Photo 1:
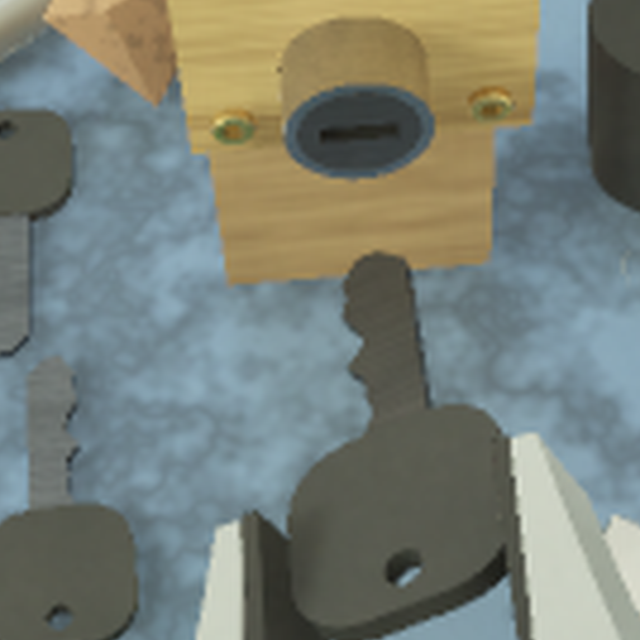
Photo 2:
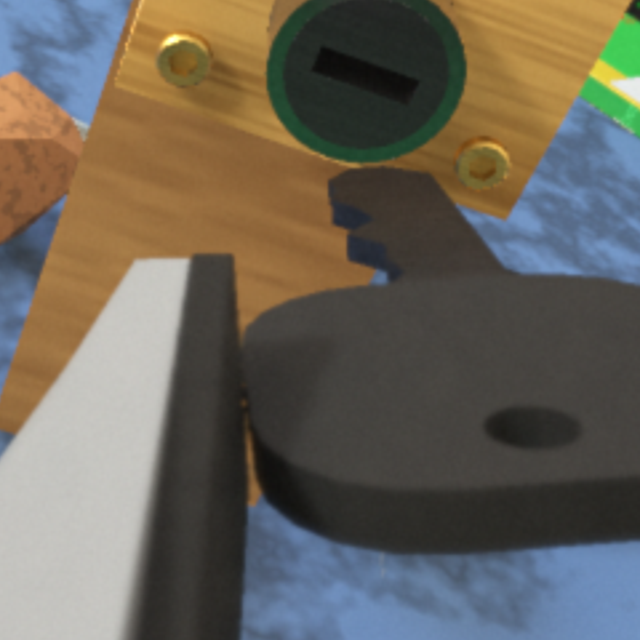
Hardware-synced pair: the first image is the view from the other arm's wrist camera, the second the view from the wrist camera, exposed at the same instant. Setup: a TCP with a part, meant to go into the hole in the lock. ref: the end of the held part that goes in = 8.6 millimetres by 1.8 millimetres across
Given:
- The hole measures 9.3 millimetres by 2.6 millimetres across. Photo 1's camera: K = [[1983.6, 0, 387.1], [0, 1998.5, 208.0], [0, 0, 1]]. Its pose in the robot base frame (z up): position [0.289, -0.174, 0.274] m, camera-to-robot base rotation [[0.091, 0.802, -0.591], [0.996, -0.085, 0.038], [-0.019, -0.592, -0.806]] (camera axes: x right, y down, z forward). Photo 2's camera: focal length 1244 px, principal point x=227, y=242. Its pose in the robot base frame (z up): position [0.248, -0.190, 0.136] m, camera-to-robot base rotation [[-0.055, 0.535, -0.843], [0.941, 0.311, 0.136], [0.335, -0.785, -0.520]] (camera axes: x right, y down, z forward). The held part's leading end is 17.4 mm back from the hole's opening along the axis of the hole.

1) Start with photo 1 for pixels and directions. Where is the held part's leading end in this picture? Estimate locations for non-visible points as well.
x=370, y=260

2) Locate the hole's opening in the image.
x=359, y=132

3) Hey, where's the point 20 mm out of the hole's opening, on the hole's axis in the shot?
x=374, y=276

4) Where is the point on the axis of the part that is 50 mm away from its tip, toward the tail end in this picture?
x=414, y=611

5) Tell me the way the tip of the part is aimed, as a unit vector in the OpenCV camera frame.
[-0.09, -0.61, 0.79]

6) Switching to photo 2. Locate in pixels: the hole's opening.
x=365, y=75

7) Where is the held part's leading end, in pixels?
x=367, y=178

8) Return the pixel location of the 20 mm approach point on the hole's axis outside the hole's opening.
x=375, y=189

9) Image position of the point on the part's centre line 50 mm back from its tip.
x=563, y=510

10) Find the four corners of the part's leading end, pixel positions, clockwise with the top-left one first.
x=350, y=168, x=383, y=165, x=384, y=188, x=350, y=191

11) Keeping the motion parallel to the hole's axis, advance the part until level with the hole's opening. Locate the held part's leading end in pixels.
x=359, y=81

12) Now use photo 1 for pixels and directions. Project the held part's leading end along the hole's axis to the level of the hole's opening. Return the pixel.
x=357, y=136

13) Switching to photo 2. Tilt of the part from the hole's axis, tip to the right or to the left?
Left

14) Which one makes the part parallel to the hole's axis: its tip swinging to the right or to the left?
Right

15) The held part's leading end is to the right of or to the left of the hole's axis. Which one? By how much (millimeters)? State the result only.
Left, 0.6 mm

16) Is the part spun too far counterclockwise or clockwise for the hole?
Counterclockwise

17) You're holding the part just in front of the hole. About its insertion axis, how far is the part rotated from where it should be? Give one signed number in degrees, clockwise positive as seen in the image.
-23°

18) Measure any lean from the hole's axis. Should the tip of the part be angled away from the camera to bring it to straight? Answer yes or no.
no

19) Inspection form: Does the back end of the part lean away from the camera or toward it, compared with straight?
The back end leans 14° toward the camera.
